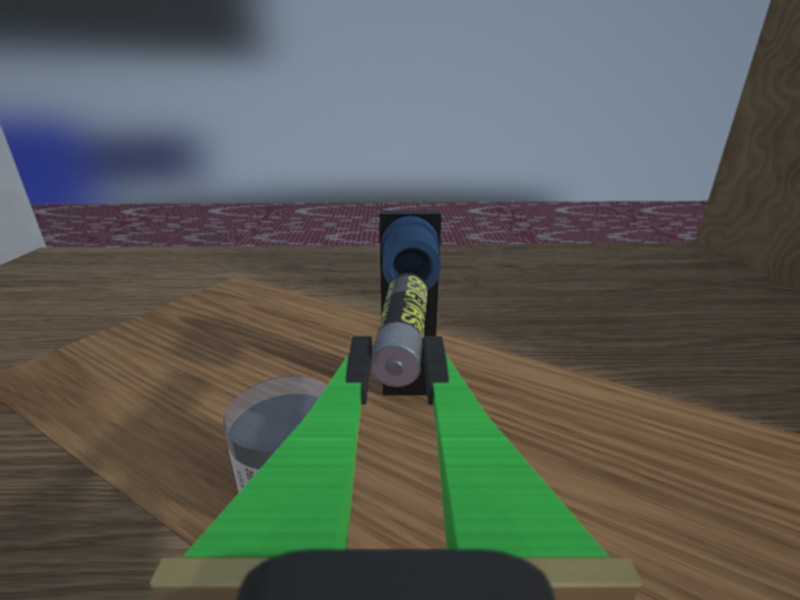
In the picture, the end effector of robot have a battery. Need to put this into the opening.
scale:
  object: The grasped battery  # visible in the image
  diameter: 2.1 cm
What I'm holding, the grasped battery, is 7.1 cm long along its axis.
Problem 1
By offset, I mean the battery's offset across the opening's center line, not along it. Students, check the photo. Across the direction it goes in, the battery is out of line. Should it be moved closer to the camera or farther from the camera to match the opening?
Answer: Closer
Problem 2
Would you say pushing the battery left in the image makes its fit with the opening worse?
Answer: Yes
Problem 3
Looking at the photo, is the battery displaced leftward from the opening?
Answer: Yes
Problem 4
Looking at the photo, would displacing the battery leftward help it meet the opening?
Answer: No
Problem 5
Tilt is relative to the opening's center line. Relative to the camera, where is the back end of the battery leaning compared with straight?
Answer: Away from the camera
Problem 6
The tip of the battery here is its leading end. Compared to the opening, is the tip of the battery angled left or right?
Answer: Right.
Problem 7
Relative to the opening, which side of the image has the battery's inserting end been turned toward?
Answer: Right
